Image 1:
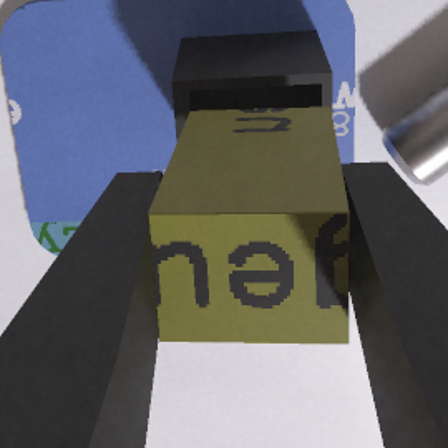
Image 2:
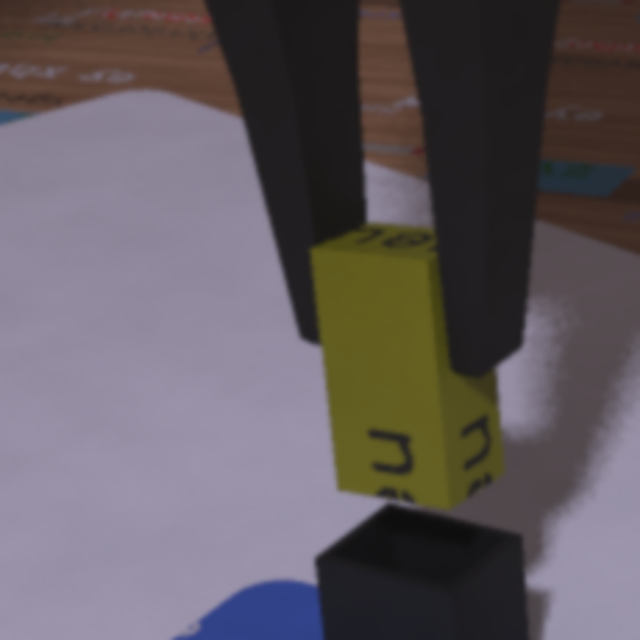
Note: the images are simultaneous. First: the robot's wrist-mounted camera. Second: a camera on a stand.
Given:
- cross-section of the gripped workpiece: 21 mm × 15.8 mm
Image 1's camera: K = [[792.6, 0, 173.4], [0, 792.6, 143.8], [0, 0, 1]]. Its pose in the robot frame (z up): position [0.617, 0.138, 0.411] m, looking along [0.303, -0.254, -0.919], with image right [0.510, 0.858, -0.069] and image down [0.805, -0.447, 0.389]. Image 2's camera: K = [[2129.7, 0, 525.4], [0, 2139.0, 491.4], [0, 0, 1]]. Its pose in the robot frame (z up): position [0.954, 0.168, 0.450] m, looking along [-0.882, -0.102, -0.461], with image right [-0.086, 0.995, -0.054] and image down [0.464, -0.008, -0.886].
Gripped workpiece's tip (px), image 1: [261, 158]
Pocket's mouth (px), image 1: [253, 136]
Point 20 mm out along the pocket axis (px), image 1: [257, 188]
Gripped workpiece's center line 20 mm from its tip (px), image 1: [256, 210]
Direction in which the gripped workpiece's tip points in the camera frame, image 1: [0.14, -0.32, 0.94]
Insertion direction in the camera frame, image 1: [0.07, -0.39, 0.92]
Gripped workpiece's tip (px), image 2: [421, 482]
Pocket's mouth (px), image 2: [418, 546]
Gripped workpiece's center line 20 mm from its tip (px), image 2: [409, 360]
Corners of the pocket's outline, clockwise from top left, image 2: [329, 555], [391, 508], [507, 537], [448, 586]
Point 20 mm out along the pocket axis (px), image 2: [408, 431]
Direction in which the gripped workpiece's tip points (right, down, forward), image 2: [0.07, 0.92, 0.37]
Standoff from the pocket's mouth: 0.0111 m
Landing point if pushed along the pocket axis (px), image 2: [426, 545]
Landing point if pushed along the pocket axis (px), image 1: [259, 131]
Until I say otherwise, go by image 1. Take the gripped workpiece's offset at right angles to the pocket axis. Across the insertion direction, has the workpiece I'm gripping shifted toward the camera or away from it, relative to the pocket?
It has shifted toward the camera.
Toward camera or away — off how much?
0.8 mm toward the camera.
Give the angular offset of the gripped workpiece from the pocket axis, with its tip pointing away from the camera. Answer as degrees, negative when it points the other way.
4
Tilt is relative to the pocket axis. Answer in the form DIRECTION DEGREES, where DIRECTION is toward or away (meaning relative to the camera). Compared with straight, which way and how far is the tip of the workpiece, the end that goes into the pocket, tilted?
away 4
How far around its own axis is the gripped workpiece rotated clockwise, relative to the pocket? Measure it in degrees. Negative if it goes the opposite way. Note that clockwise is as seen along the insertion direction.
0
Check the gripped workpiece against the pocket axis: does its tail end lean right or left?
Left
